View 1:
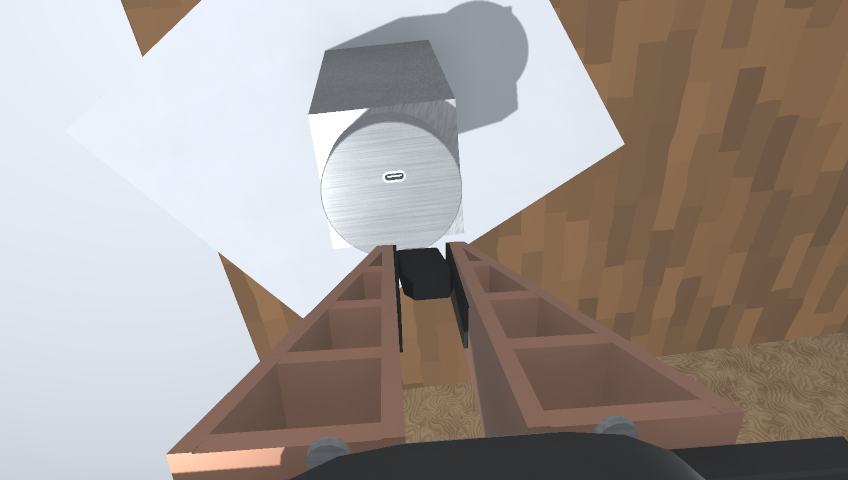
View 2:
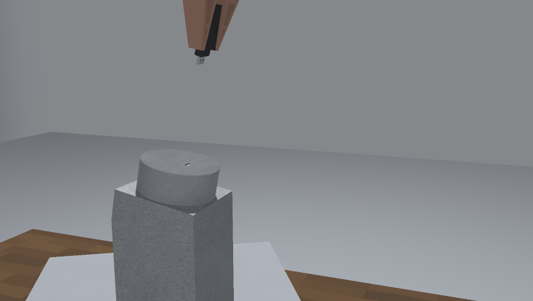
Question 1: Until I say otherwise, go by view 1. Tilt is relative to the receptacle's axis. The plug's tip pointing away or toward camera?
away
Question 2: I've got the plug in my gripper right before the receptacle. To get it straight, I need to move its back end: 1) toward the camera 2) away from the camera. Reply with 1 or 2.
2
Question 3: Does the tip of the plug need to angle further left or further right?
Further right
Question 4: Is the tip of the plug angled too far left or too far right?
Too far left
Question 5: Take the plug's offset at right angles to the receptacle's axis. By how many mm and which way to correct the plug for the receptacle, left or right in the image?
3.9 mm left
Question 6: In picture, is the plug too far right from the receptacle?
Yes
